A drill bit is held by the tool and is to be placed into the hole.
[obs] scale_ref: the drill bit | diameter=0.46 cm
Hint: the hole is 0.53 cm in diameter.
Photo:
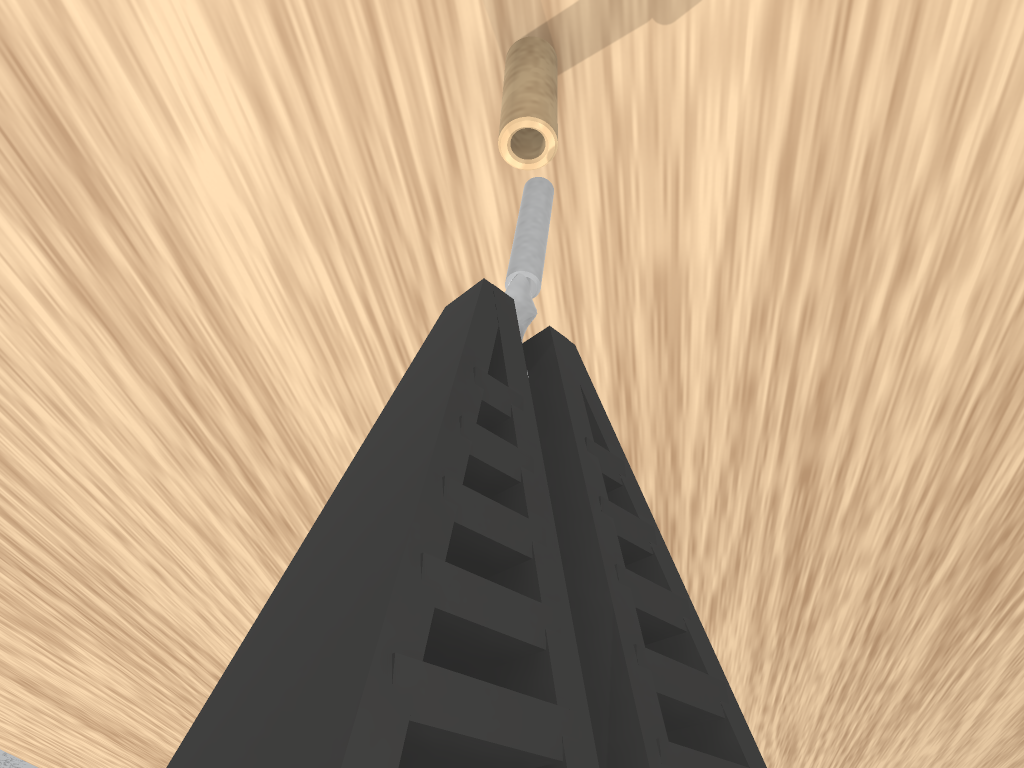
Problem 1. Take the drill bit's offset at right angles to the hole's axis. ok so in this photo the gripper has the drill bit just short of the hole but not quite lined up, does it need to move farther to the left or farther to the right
farther to the left
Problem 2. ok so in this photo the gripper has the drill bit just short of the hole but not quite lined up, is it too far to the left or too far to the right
too far to the right
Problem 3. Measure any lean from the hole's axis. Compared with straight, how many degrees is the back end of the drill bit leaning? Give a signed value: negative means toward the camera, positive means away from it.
-5°
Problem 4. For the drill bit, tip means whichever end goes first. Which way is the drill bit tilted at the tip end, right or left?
Right
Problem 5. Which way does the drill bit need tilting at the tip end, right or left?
Left
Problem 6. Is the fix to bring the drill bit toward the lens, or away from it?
Toward the lens, 4.1 mm.
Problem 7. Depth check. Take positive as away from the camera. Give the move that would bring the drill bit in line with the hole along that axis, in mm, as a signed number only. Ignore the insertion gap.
-4.1
